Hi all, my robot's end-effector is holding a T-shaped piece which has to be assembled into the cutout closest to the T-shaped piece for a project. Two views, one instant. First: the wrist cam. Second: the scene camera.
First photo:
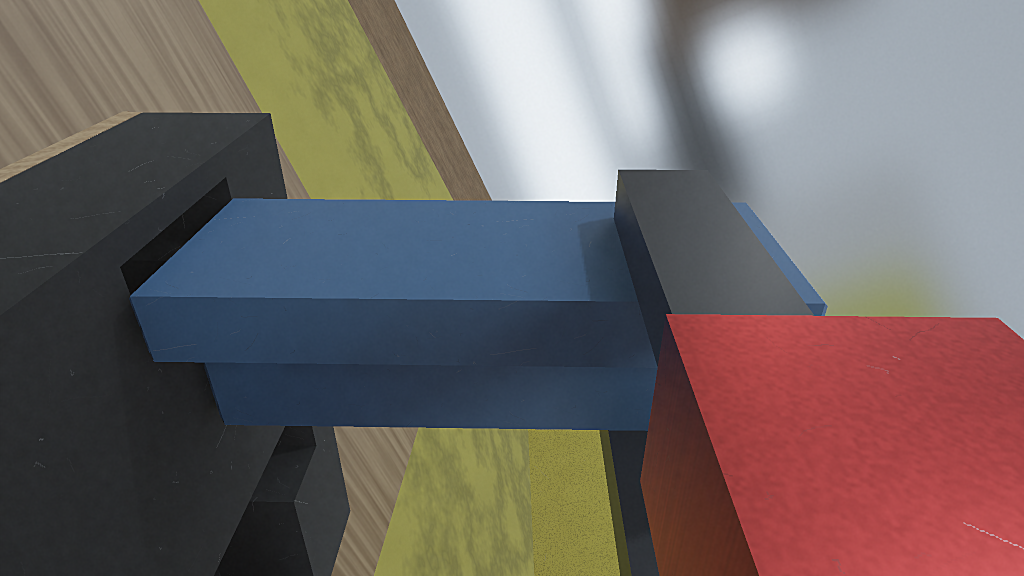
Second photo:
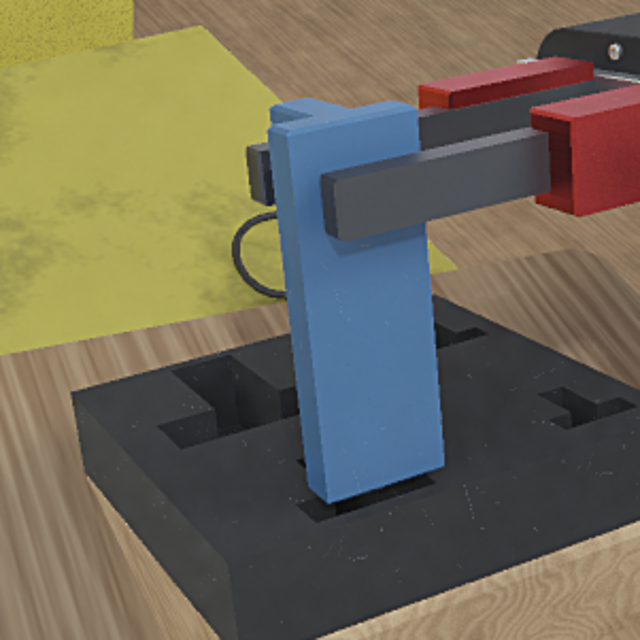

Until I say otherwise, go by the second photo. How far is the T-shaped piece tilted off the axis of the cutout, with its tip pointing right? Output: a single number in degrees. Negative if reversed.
0
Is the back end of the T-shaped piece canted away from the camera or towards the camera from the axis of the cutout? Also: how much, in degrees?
0°
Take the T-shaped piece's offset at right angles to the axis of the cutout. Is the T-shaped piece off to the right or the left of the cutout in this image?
The right
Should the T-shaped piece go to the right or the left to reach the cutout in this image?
The left
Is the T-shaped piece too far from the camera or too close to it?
Too far from the camera, by 4 mm.
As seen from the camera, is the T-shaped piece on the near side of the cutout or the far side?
far
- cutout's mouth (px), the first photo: (208, 305)
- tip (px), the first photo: (209, 328)
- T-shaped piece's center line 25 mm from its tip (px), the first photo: (338, 329)
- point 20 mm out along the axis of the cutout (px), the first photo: (308, 306)
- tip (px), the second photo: (356, 464)
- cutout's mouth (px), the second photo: (345, 477)
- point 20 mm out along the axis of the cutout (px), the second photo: (339, 415)
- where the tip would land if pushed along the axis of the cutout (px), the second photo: (356, 470)
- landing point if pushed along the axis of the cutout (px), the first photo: (199, 327)
